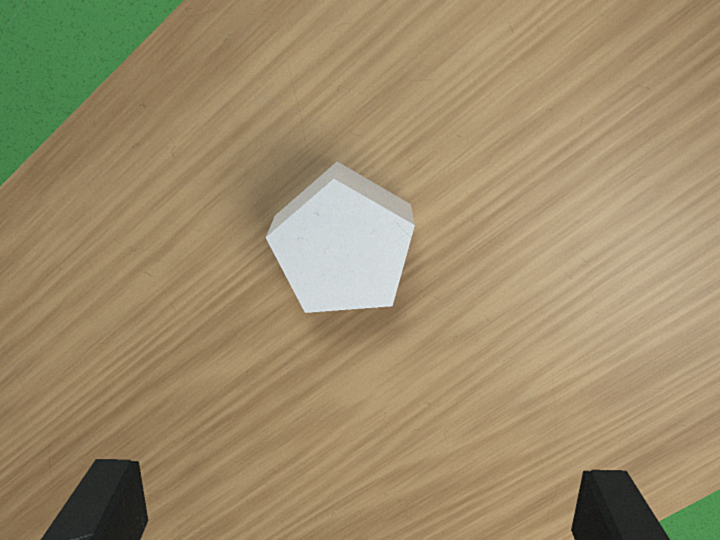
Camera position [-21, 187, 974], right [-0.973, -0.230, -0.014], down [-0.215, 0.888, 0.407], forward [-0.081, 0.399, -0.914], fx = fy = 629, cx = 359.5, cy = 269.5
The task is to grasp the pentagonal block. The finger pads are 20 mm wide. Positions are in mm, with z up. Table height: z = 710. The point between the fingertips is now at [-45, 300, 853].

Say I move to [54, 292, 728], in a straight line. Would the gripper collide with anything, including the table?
Yes.

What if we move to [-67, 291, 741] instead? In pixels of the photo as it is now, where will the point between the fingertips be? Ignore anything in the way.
[419, 289]
